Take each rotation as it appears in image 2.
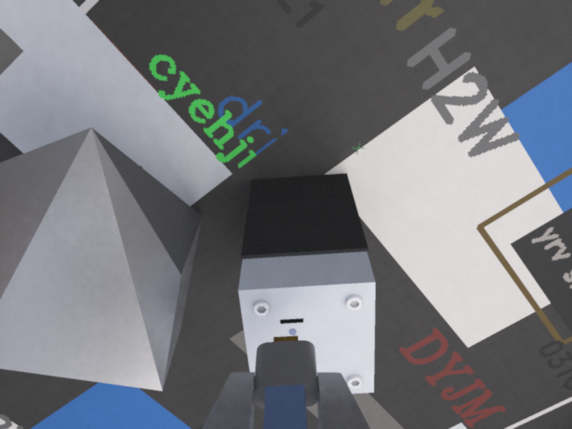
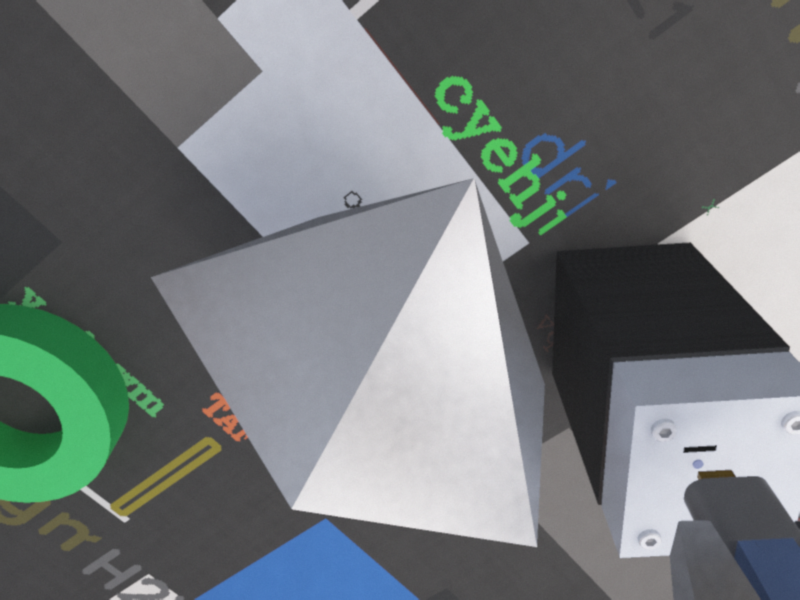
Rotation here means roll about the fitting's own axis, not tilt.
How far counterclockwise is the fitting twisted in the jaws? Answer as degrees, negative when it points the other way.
+4
